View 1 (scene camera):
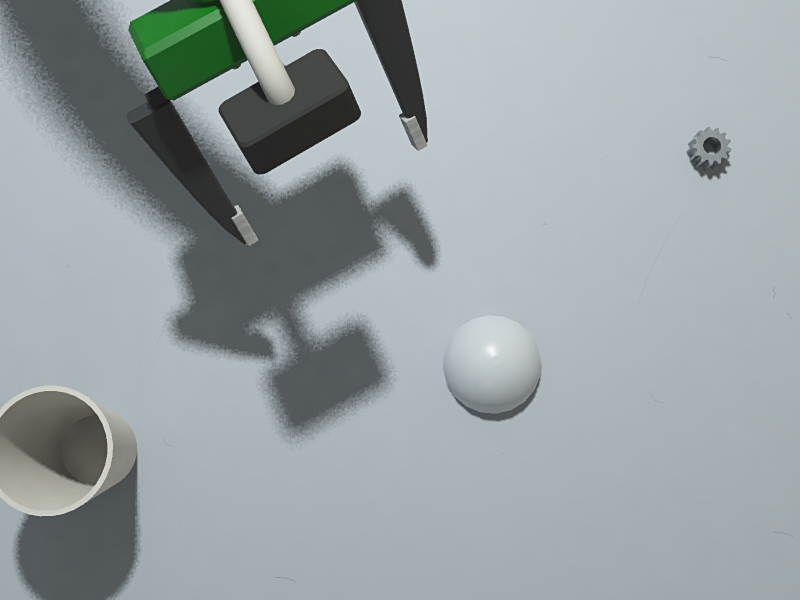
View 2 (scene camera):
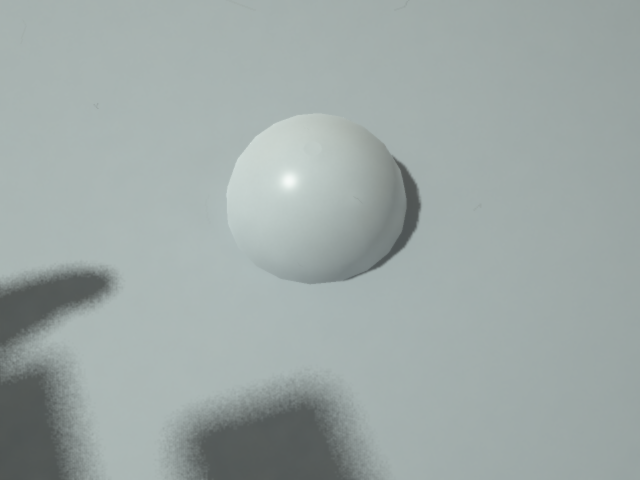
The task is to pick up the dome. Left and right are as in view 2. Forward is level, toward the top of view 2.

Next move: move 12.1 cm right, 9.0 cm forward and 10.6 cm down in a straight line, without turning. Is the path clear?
No
